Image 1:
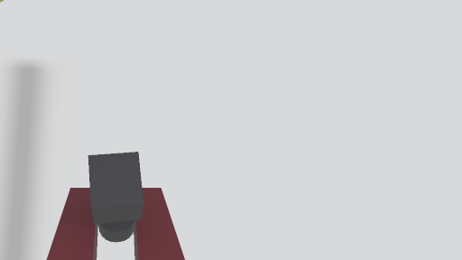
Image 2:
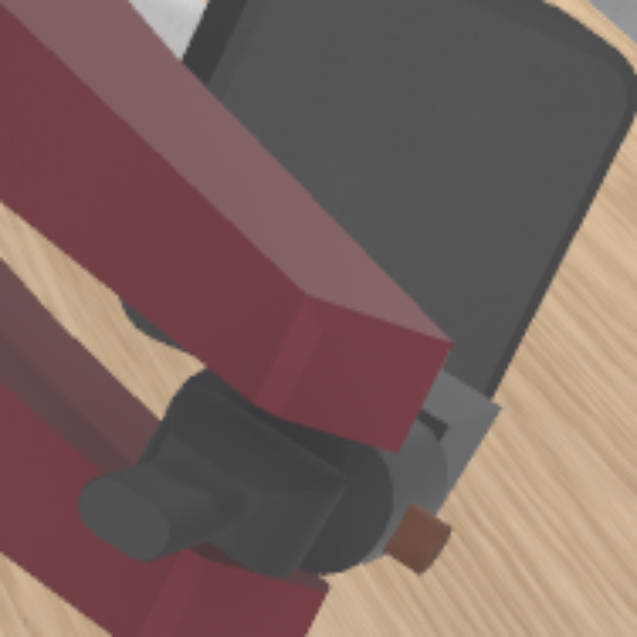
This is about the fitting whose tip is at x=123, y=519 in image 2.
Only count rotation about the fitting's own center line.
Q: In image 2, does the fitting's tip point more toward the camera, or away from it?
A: Toward
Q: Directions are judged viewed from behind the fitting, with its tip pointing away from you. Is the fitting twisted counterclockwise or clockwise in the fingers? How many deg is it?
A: 4° counterclockwise
